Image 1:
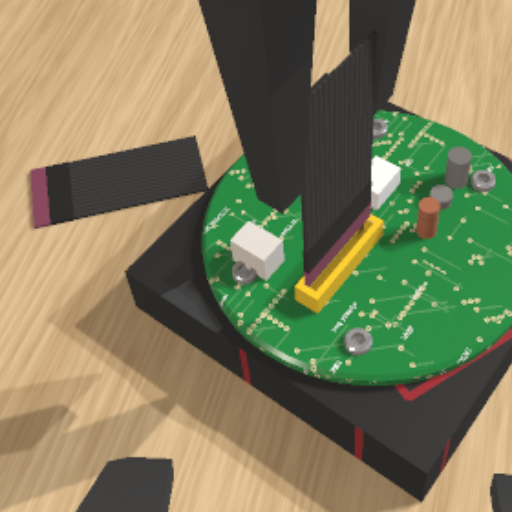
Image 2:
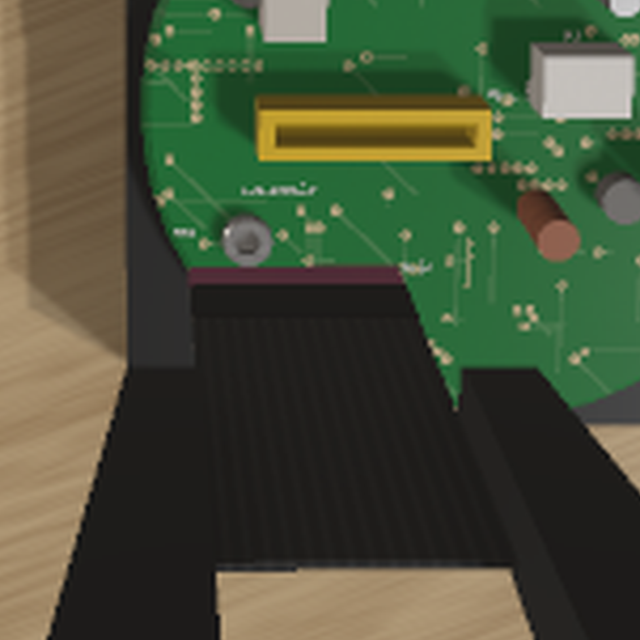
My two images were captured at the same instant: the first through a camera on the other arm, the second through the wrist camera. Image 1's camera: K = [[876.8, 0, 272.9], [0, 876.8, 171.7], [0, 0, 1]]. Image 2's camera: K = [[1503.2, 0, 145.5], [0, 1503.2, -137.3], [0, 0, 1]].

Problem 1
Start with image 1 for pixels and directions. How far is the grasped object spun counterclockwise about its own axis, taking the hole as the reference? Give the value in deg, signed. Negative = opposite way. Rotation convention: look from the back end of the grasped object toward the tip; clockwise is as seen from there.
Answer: 0
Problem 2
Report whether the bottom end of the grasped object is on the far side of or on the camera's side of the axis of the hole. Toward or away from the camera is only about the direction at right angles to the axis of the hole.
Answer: Camera's side
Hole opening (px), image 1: (340, 252)
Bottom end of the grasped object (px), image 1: (338, 249)
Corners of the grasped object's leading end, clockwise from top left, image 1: (365, 213), (370, 215), (309, 287), (304, 284)
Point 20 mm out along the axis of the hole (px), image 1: (340, 190)
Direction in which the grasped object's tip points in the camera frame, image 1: [0.06, 0.65, 0.76]
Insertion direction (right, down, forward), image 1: [0.06, 0.65, 0.76]
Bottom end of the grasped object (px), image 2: (293, 271)
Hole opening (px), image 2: (375, 136)
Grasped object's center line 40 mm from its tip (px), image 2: (356, 528)
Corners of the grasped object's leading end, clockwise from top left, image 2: (187, 266), (398, 265), (398, 275), (187, 276)
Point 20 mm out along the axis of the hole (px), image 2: (409, 209)
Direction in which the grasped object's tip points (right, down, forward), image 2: [-0.01, -0.15, 0.99]
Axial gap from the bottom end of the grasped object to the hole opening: 18.2 mm
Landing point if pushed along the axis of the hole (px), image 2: (276, 197)
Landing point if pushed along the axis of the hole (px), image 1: (338, 303)
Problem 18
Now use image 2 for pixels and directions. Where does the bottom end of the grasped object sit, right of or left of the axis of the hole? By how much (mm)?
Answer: Left, 11.7 mm
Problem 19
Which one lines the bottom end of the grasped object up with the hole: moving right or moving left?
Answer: Right
